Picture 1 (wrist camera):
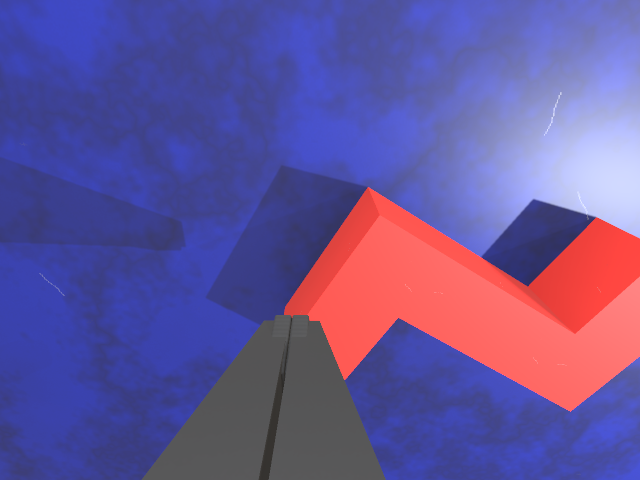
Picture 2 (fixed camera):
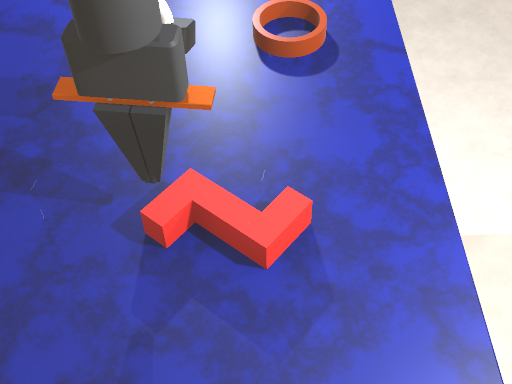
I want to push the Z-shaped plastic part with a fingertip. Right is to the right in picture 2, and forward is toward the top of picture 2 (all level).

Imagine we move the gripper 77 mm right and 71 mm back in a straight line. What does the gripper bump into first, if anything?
Nothing
